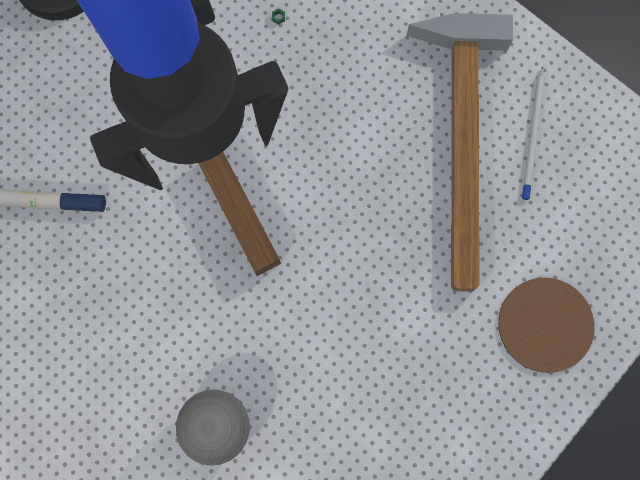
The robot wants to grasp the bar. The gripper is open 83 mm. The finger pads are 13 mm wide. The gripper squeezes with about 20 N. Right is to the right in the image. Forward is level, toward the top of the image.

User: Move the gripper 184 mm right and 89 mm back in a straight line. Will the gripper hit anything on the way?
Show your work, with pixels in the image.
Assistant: Path of the gripper's tip: (211, 160) to (458, 277)
Height above the table: 184 mm to 184 mm
Nothing is in the way.
Answer: No
